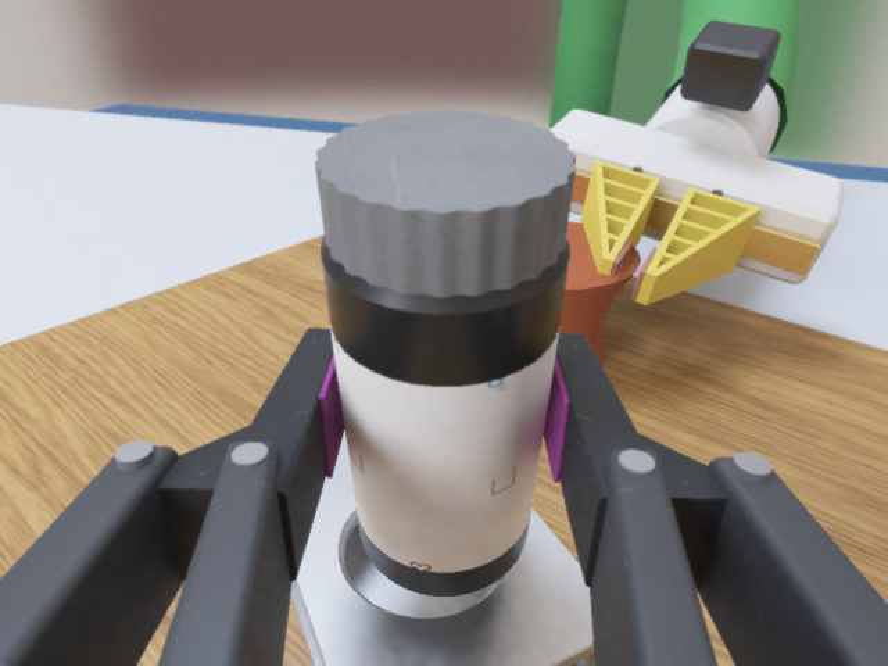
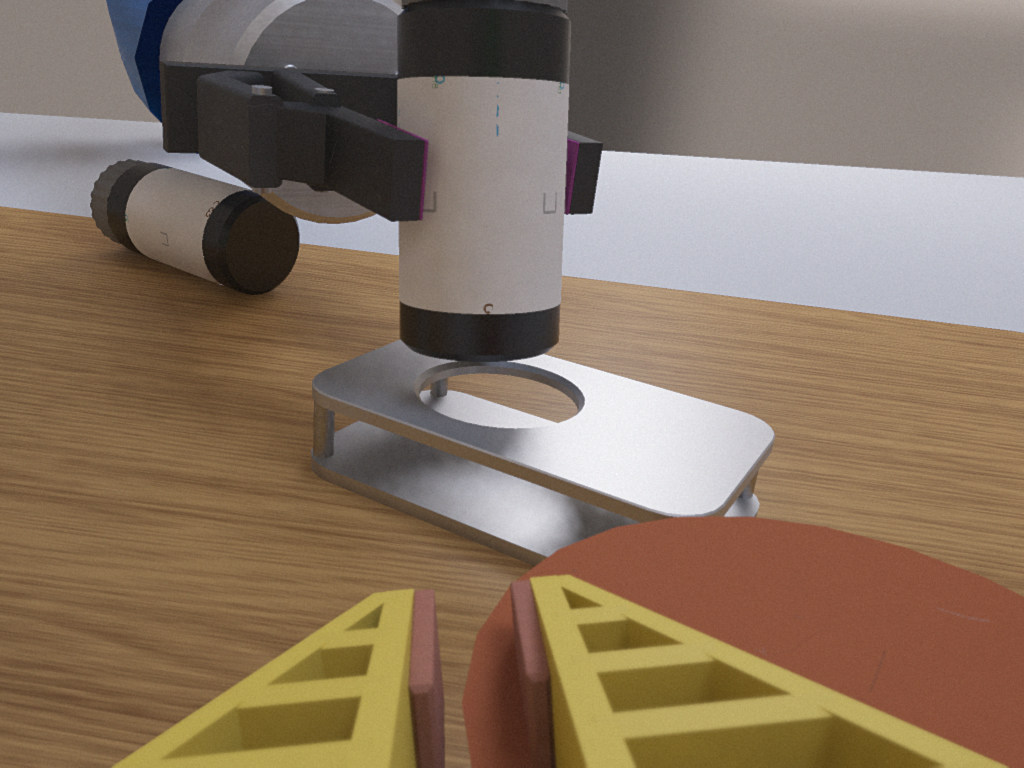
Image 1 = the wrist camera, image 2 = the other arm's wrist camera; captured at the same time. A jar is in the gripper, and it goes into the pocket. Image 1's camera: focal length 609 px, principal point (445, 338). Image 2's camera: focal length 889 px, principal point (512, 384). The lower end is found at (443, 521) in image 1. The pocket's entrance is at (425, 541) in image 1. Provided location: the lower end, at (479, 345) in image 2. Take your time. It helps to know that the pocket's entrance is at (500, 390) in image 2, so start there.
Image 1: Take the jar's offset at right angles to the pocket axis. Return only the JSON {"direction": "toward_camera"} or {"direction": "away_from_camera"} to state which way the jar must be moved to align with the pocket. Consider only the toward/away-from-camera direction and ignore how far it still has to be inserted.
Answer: {"direction": "away_from_camera"}
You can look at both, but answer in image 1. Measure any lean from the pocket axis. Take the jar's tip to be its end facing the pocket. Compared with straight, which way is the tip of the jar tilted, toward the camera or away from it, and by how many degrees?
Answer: Away from the camera, 8°
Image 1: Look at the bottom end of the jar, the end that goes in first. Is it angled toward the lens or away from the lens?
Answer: away
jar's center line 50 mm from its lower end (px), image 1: (444, 354)
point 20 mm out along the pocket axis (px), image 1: (424, 480)
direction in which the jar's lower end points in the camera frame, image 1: [0.00, 0.78, 0.62]
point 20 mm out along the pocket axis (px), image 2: (507, 313)
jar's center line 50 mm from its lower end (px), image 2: (482, 129)
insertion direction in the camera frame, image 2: [-0.10, 0.92, 0.38]
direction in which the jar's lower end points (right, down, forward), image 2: [-0.02, 0.97, 0.26]
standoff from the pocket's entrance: 11.0 mm
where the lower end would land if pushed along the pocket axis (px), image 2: (475, 387)
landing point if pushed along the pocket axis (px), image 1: (443, 554)
